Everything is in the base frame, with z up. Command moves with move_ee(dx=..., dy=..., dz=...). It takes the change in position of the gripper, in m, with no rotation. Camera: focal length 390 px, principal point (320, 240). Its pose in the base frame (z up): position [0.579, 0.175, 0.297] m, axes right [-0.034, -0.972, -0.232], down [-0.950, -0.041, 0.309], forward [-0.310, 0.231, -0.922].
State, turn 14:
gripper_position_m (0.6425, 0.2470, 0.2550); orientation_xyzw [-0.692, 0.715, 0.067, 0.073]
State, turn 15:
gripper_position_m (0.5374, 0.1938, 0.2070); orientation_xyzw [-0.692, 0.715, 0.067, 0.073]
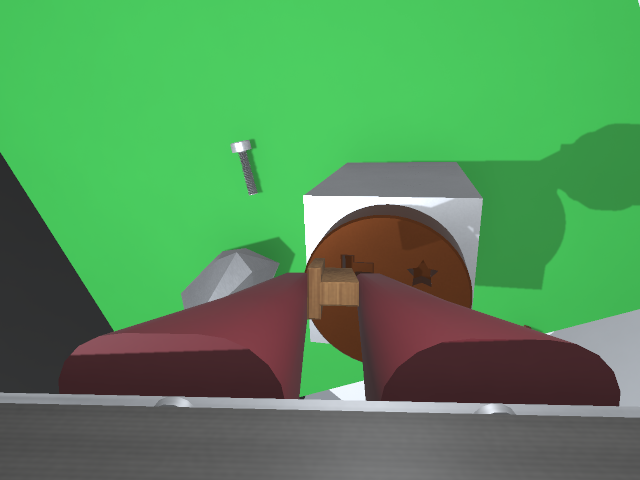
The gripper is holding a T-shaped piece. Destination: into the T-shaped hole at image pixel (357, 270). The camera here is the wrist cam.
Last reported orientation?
[-0.692, 0.715, 0.067, 0.073]
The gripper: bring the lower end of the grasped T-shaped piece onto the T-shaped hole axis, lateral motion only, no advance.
move_ee(dx=-0.0168, dy=-0.0008, dz=0.0000)
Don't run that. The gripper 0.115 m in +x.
move_ee(dx=0.1150, dy=0.0000, dz=0.0000)
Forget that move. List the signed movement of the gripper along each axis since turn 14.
(-0.1051, -0.0532, -0.0480)
